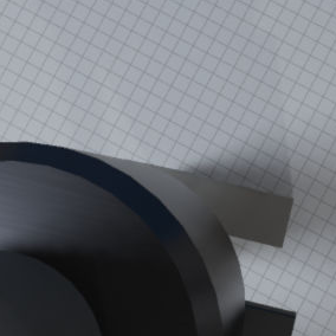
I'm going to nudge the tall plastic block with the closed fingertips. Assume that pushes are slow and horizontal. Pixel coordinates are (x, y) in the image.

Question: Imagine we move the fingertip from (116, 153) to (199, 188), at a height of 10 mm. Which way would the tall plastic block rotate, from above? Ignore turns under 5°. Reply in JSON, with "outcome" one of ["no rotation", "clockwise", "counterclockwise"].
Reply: {"outcome": "no rotation"}
